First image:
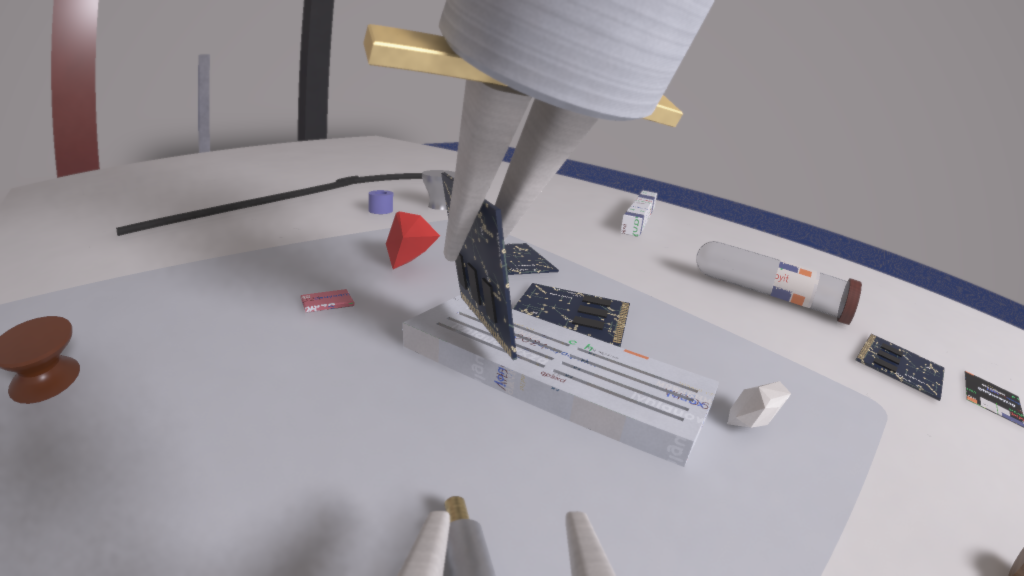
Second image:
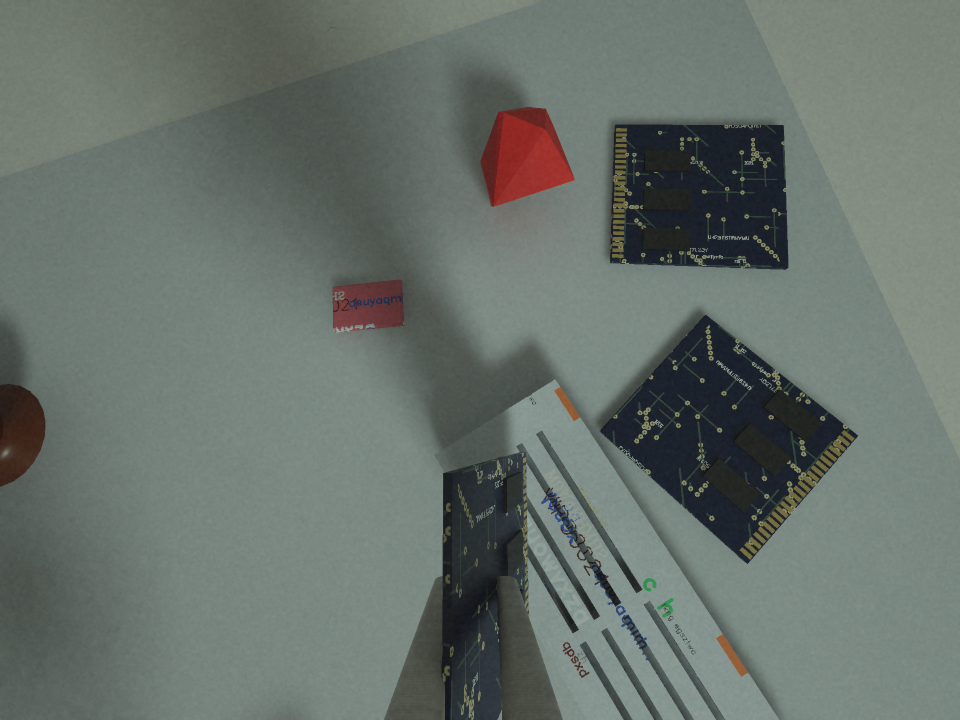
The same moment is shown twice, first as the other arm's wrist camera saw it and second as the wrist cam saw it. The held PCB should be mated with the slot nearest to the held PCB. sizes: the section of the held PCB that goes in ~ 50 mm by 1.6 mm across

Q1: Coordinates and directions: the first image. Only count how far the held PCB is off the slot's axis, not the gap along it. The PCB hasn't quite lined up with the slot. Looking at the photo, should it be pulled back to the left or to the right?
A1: It should be pulled back to the right.

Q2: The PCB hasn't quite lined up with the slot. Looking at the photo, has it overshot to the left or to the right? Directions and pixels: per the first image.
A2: It has overshot to the left.

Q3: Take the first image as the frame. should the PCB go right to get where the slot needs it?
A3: yes

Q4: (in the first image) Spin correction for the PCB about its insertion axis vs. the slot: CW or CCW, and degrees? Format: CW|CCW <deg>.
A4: CCW 32

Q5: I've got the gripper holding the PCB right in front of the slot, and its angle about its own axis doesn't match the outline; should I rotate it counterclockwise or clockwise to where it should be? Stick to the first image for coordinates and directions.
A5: Rotate it 32° counterclockwise.

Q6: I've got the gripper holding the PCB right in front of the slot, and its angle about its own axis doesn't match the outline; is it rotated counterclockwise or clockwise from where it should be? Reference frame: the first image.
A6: It's rotated 32° clockwise from where it should be.

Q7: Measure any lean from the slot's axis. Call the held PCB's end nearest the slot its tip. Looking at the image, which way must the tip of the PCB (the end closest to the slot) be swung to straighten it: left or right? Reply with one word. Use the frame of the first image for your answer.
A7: left

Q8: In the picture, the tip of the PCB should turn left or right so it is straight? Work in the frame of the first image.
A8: left

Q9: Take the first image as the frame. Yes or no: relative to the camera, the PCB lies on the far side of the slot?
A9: Yes

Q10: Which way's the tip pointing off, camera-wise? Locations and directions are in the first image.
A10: Away from the camera.

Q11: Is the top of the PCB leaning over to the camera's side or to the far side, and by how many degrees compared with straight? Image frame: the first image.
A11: To the camera's side, 7 degrees.

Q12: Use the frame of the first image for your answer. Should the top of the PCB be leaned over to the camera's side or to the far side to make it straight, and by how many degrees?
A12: To the far side, 7 degrees.
